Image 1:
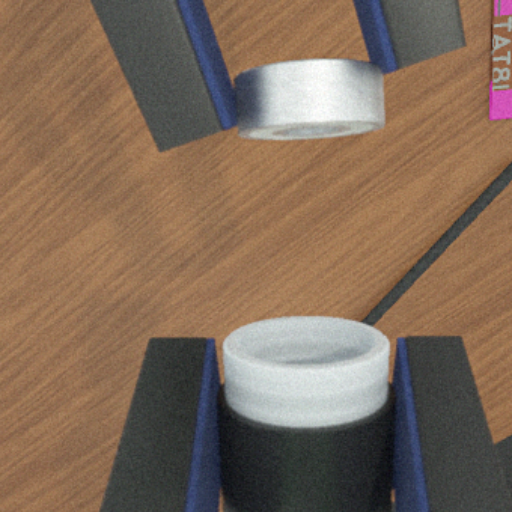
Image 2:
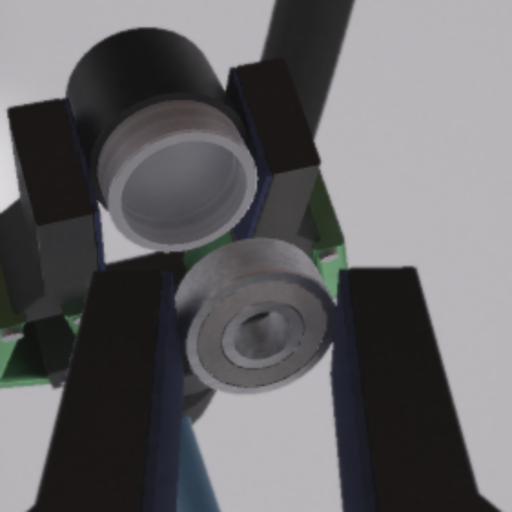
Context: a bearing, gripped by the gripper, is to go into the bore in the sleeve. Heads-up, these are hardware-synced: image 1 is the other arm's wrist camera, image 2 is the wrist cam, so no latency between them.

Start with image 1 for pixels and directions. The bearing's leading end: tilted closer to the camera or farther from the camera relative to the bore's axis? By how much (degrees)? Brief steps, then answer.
If it were straight, the bearing would be seen about 87° from end-on
It's seen about 96° from end-on
Its tail end leans 96 - 87 = 9° farther from the camera, so its leading end points closer to the camera
Answer: Closer, 9°
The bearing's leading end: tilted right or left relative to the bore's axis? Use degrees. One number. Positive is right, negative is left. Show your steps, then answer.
Leading end at (311, 131)
10 mm back along its center line: (307, 60)
If it were straight, that would be at (311, 59)
The difference has a component of 4.3 px left
At about 6.83 px/mm, that's 4.3 / 6.83 = 0.6 mm
Its tail end leans asin(0.6 / 10) = 3° that way, so its leading end points right
Answer: 3
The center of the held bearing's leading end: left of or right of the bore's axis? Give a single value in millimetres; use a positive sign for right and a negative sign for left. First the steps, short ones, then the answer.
Leading end at (311, 131), bore at (306, 339)
Gap along the axis ≈ 31.6 mm
Pushed straight in, it lands at (312, 330)
Its miss has a component of 6.0 px right
Scale that way ≈ 6.13 px/mm
Offset = 6.0 / 6.13 = 1.0 mm
Answer: 1.0
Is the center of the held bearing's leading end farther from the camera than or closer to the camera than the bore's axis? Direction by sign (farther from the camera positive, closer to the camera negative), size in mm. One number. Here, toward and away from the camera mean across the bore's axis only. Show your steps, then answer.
Image 1: leading end at (311, 131), bore at (306, 339)
Image 2: leading end at (248, 302), bore at (185, 195)
Let g be the gap along the axis, d the offset away from image 1's camera, and s the offset to the right in image 1
s ≈ 1.0 mm
In image 1 it looks 31.4 mm out along the axis: 0.94 g + 0.33 d = 31.4
In image 2 it looks 17.7 mm out along the axis: 0.66 g - 0.72 d + 0.19 s = 17.7
Solving: g = 31.7 mm, d = 4.8 mm
Answer: 4.8
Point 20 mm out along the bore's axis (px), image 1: (305, 213)
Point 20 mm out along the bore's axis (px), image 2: (219, 273)
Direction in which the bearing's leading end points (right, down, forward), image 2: [-0.29, -0.58, 0.76]
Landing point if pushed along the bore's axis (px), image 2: (189, 172)
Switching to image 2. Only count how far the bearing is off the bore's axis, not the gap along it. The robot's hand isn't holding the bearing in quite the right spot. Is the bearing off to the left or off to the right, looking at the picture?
It's off to the right.
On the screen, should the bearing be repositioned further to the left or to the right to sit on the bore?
It should be repositioned further to the left.
